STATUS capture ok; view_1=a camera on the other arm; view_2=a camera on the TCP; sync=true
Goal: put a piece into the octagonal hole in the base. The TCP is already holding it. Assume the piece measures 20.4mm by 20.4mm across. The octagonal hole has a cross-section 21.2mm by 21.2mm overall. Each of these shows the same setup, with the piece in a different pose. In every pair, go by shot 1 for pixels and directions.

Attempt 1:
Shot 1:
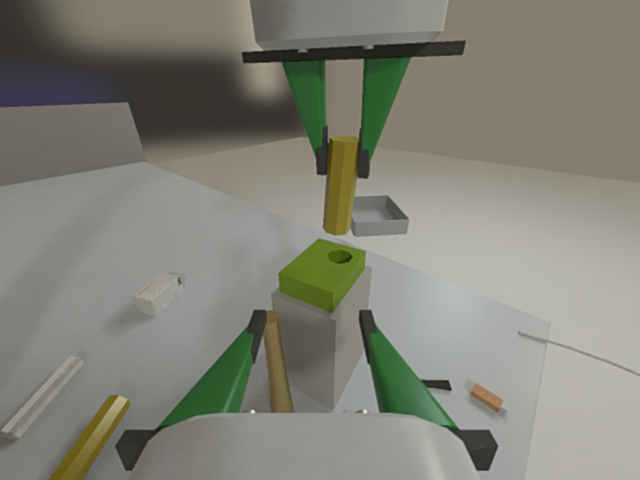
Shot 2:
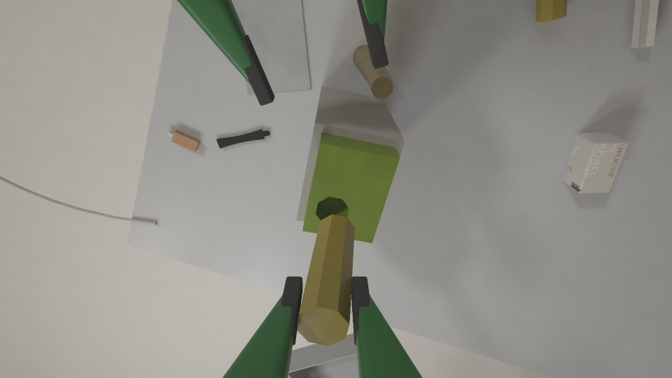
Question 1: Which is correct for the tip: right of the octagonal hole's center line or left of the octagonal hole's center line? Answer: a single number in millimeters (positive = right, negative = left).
-3.6
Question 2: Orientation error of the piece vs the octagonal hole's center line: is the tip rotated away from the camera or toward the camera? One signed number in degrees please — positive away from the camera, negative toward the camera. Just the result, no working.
2

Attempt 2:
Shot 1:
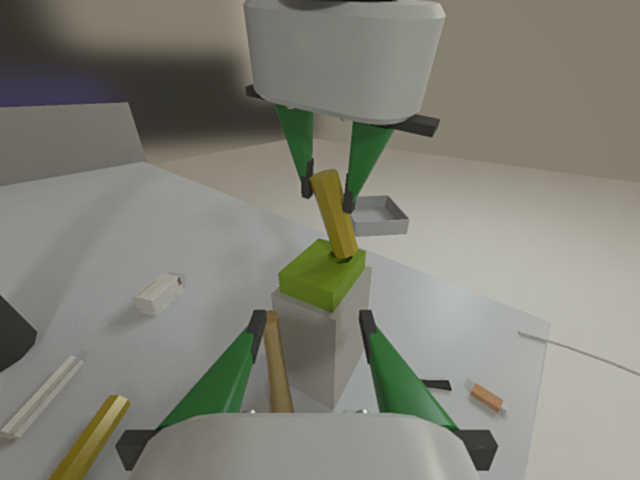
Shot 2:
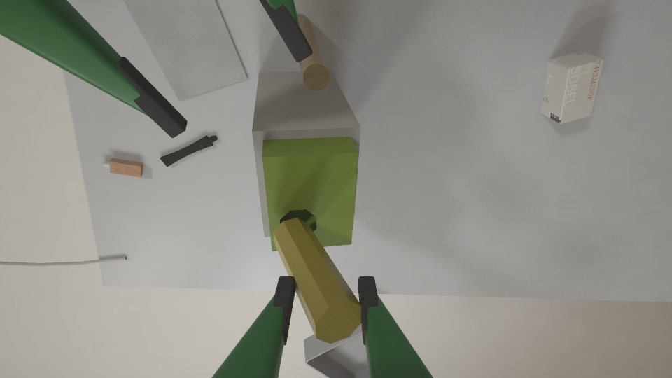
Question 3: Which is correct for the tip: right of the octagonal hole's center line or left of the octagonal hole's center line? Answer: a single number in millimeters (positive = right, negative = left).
4.9
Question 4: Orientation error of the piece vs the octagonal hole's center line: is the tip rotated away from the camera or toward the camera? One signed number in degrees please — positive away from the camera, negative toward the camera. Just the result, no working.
2

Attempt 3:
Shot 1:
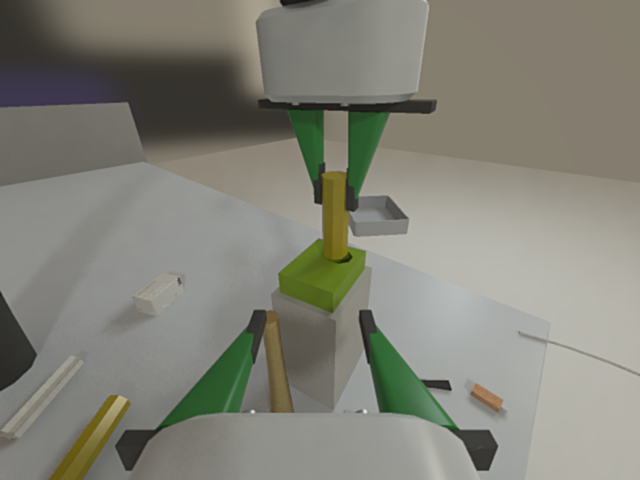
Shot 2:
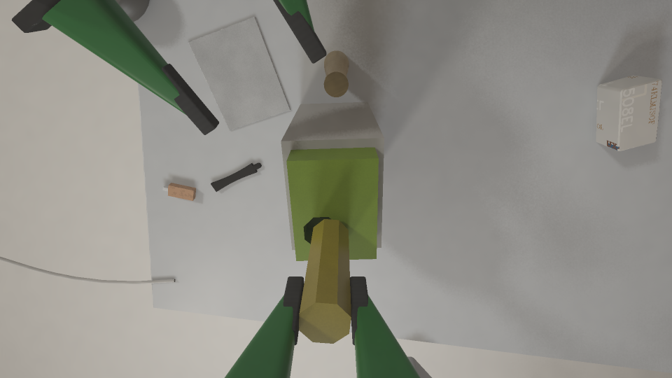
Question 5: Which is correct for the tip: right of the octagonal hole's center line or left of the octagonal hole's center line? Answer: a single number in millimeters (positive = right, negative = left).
-4.5
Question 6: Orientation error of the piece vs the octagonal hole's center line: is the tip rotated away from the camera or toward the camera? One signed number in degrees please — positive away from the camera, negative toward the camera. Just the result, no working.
2

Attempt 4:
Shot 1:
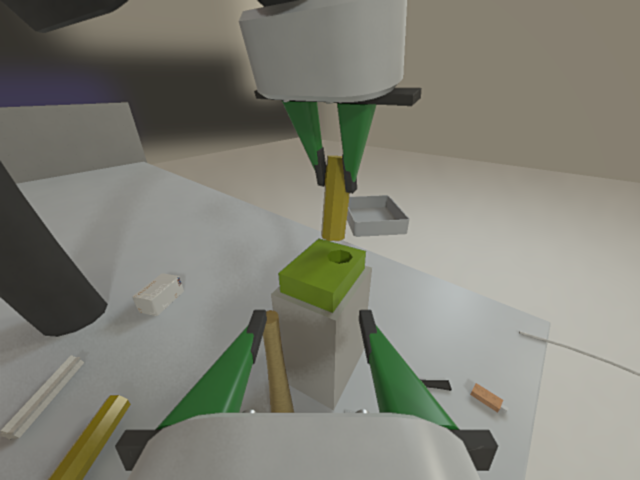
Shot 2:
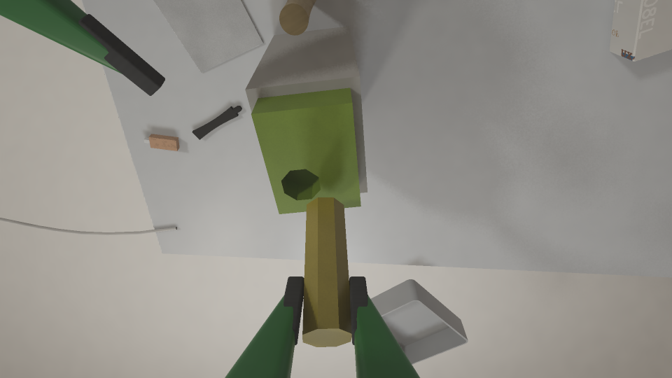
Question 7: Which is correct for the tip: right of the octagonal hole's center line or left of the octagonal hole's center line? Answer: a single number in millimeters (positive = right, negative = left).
-6.7
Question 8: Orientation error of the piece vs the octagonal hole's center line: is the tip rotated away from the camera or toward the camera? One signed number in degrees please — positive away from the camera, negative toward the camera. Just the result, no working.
-9

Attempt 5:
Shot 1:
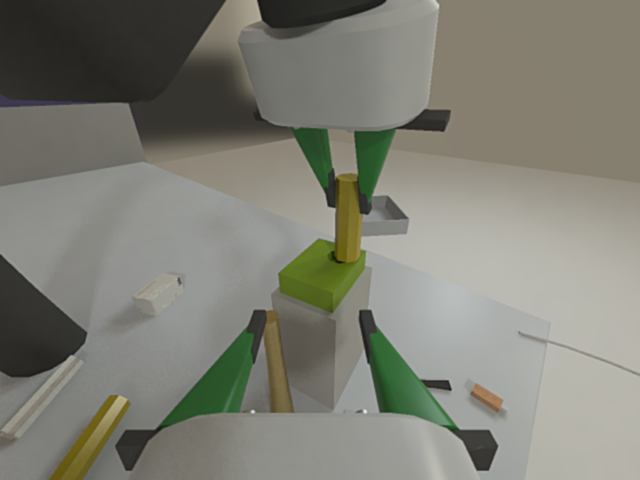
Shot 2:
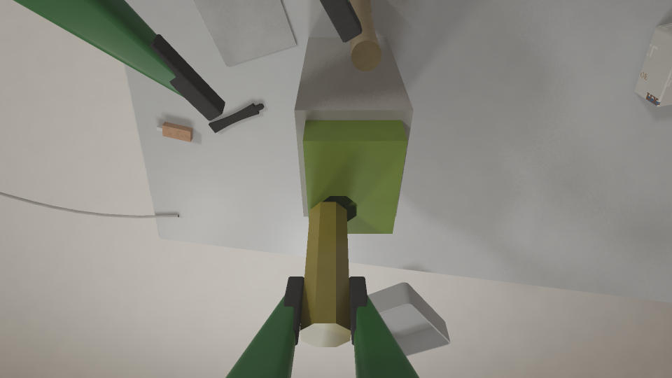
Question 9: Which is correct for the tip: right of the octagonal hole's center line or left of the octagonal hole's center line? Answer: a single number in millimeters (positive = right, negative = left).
6.3
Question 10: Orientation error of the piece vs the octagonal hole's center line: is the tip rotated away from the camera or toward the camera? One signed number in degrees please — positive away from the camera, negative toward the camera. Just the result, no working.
0

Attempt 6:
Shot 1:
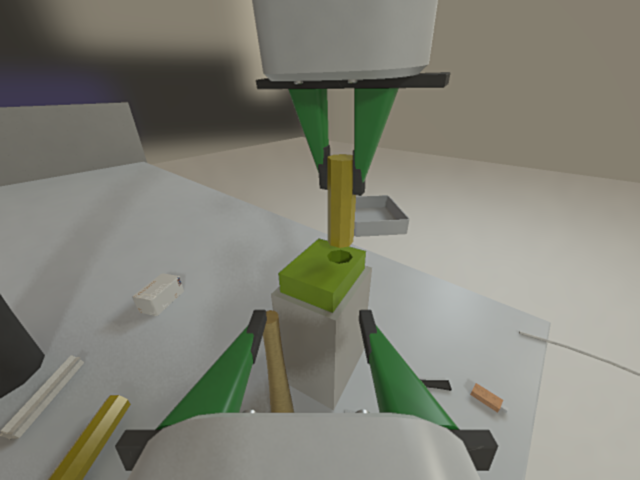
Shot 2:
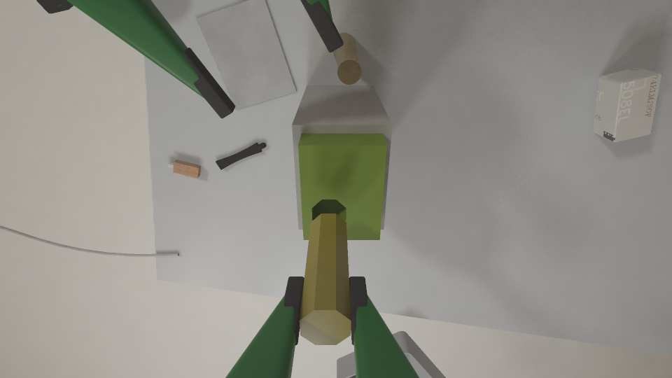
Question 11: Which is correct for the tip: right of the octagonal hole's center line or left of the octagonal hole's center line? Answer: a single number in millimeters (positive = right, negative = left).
0.0
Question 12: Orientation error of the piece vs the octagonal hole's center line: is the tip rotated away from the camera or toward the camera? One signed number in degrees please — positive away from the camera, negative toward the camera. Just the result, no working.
0
